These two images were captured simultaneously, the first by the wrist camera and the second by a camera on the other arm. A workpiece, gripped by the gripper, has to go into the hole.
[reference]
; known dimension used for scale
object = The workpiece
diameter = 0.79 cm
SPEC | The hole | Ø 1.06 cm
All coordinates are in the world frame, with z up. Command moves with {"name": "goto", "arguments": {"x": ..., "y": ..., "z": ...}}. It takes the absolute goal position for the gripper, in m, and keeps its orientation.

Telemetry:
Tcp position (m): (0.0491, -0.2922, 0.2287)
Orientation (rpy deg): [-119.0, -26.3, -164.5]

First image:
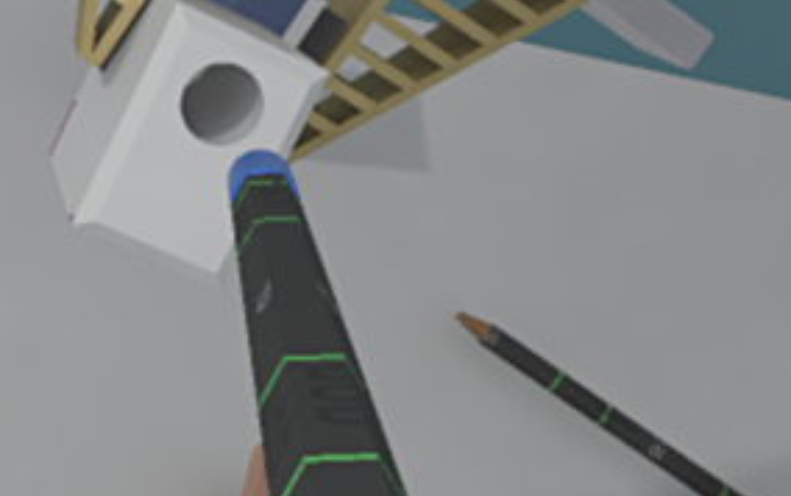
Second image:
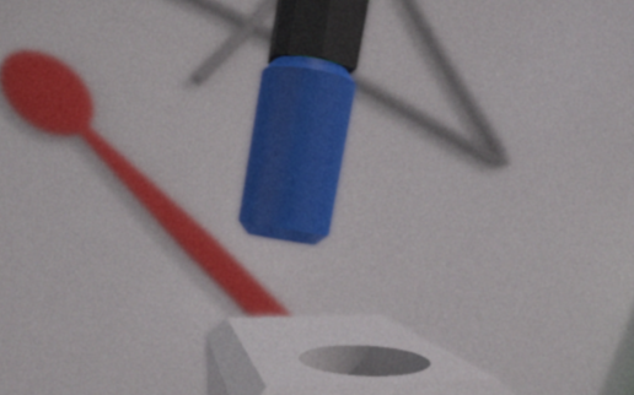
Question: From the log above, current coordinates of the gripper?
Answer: (0.0491, -0.2922, 0.2287)
